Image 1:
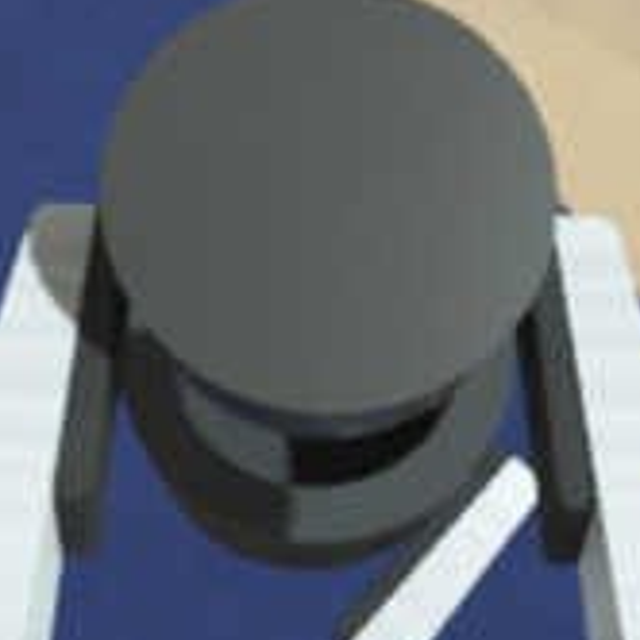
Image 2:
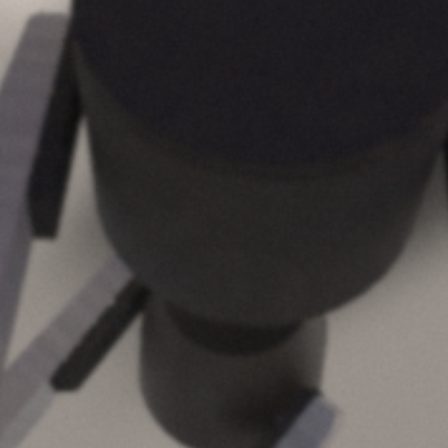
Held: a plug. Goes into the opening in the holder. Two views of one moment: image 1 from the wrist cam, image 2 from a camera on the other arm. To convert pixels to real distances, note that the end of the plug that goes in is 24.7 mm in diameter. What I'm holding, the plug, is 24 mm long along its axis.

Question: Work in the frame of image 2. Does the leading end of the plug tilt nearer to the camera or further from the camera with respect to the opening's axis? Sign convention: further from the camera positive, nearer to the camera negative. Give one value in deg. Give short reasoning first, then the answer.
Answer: Leading end at (238, 283)
20 mm back along its center line: (232, 351)
If it were straight, that would be at (232, 352)
The difference has a component of 0.2 px further from the camera
At about 6.92 px/mm, that's 0.2 / 6.92 = 0.0 mm
Its rear end leans asin(0.0 / 20) = 0° that way
Answer: 0
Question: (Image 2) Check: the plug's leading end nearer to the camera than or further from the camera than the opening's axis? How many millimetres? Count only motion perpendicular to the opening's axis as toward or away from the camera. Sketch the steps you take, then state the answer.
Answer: Image 2: leading end at (238, 283), opening at (257, 174)
Image 1: leading end at (318, 296), opening at (316, 338)
Let g be the gap along the axis, d the offset away from image 2's camera, and s the offset to the right in image 2
s ≈ -1.0 mm
In image 2 it looks 13.4 mm out along the axis: 0.55 g - 0.83 d - 0.01 s = 13.4
In image 1 it looks 3.0 mm out along the axis: 0.23 g + 0.8 d + 0.55 s = 3.0
Solving: g = 21.6 mm, d = -1.8 mm
Answer: Nearer, 1.8 mm
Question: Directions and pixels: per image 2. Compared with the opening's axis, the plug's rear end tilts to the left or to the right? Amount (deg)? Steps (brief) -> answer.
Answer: Leading end at (238, 283)
20 mm back along its center line: (232, 351)
If it were straight, that would be at (232, 352)
The difference has a component of 0.2 px to the left
At about 7.27 px/mm, that's 0.2 / 7.27 = 0.0 mm
Its rear end leans asin(0.0 / 20) = 0° that way
Answer: 0 degrees
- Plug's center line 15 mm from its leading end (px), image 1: (325, 235)
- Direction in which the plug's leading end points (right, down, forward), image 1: [-0.04, 0.31, 0.95]
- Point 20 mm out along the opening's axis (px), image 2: (248, 265)
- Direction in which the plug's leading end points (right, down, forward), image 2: [0.06, -0.63, -0.77]
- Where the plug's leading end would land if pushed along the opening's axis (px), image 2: (246, 187)
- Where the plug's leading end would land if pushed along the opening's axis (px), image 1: (312, 361)
